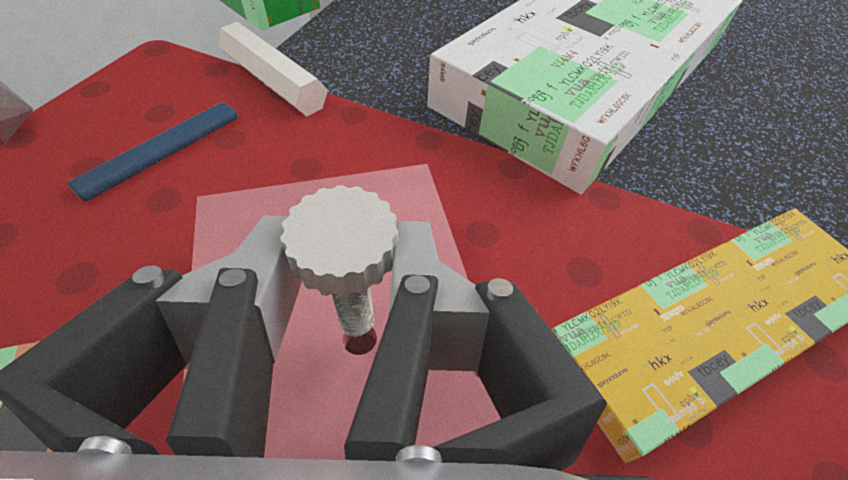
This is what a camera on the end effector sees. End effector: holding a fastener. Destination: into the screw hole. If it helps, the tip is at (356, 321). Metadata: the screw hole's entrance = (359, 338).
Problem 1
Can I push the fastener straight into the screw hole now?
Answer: Yes. It's lined up and straight, so slide it straight in.

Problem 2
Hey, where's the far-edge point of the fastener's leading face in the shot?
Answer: (353, 306)

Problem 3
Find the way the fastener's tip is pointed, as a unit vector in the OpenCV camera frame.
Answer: [-0.04, 0.59, 0.80]

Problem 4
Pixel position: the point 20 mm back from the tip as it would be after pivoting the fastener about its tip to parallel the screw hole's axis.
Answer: (350, 286)

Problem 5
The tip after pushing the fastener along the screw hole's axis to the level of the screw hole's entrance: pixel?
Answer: (359, 337)
